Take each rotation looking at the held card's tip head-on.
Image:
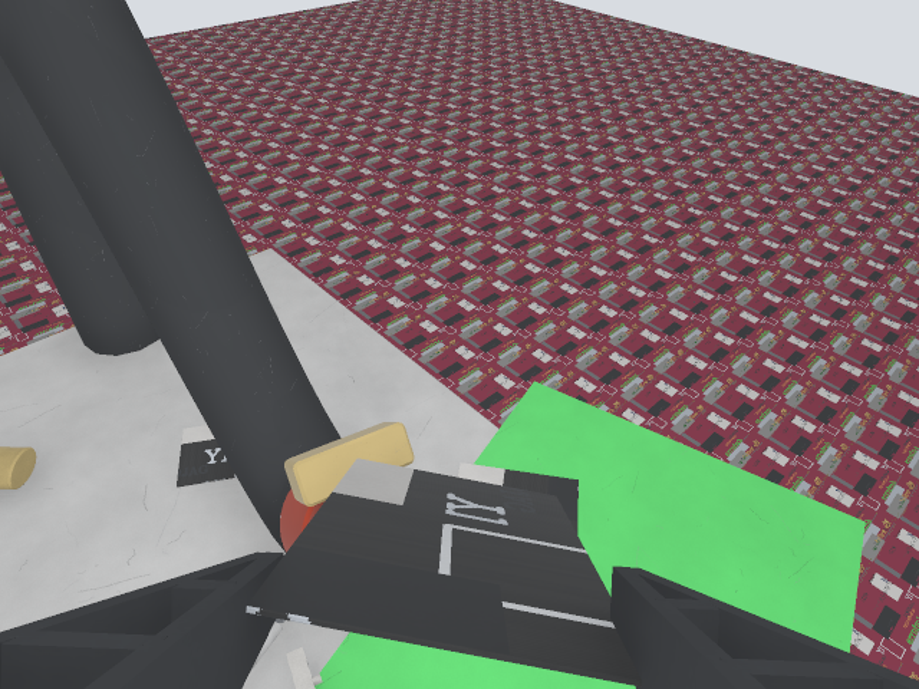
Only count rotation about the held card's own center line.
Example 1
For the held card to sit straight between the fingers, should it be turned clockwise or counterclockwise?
clockwise
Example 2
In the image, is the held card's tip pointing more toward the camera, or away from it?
away
